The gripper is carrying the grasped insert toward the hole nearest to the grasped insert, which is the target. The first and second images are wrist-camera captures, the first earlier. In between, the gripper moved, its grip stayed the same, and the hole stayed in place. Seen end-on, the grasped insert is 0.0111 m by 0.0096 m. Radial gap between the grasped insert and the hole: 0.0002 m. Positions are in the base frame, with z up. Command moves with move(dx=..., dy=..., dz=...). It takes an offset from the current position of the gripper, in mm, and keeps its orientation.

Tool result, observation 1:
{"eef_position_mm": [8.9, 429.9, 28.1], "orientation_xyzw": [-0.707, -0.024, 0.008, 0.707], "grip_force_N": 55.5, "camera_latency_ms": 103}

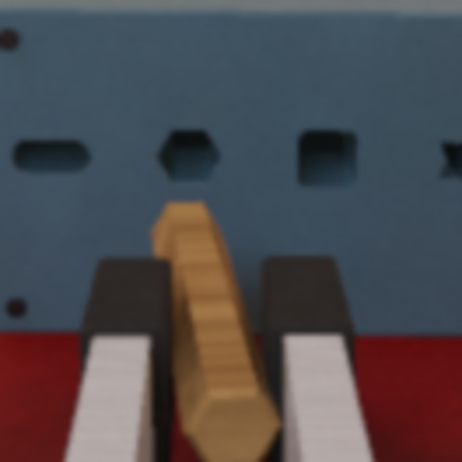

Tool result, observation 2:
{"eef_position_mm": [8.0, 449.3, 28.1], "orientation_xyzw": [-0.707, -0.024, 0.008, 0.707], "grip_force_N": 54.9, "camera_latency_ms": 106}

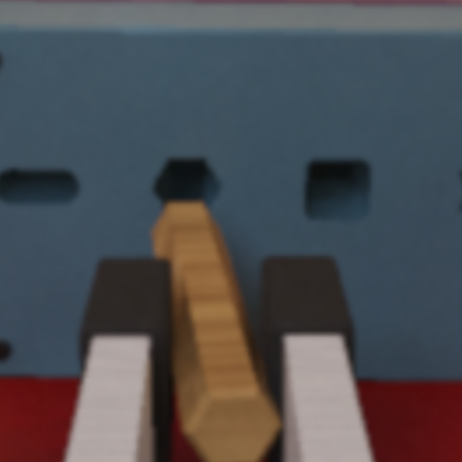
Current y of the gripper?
449.3
